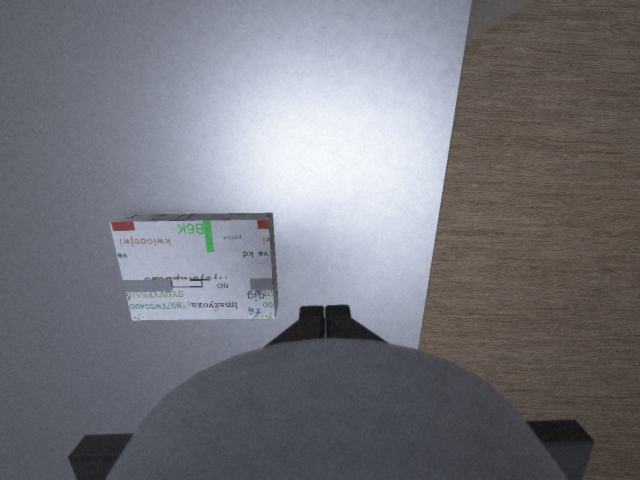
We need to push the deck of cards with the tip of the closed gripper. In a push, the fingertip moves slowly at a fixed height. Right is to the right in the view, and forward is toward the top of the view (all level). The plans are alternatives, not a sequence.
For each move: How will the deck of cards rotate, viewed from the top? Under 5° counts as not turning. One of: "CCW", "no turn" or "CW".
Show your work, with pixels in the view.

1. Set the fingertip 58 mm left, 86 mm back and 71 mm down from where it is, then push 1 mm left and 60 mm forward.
Center of mass: (202, 266)
Path: (243, 367) to (234, 293)
Looking along the push, its line passes 19 mm right of the center of mass.
Pushing on the right turns it counterclockwise.
Answer: CCW

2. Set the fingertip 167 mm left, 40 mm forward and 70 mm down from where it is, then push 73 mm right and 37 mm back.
Center of mass: (202, 266)
Path: (45, 198) to (175, 255)
The line of the push goes through the center of mass.
That leaves almost no lever to turn it.
Answer: no turn

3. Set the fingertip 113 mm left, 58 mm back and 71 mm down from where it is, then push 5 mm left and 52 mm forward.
Center of mass: (202, 266)
Path: (162, 335) to (141, 267)
Looking along the push, its line passes 40 mm left of the center of mass.
Pushing on the left turns it clockwise.
Answer: CW

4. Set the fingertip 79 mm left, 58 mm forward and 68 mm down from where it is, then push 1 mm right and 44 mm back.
Center of mass: (202, 266)
Path: (185, 167) to (196, 239)
The line of the push goes through the center of mass.
That leaves almost no lever to turn it.
Answer: no turn

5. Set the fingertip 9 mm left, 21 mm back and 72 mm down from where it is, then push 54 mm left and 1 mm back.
Center of mass: (202, 266)
Path: (309, 287) to (228, 288)
Looking along the push, its line passes 17 mm left of the center of mass.
Pushing on the left turns it clockwise.
Answer: CW

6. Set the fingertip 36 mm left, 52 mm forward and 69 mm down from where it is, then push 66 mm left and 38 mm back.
Center of mass: (202, 266)
Path: (261, 176) to (160, 237)
Looking along the push, its line passes 29 mm right of the center of mass.
Pushing on the right turns it counterclockwise.
Answer: CCW

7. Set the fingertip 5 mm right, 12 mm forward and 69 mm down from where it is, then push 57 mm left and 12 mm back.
Center of mass: (202, 266)
Path: (330, 241) to (241, 259)
The line of the push goes through the center of mass.
That leaves almost no lever to turn it.
Answer: no turn

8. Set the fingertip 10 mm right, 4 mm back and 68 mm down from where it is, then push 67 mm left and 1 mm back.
Center of mass: (202, 266)
Path: (337, 266) to (234, 267)
The line of the push goes through the center of mass.
That leaves almost no lever to turn it.
Answer: no turn
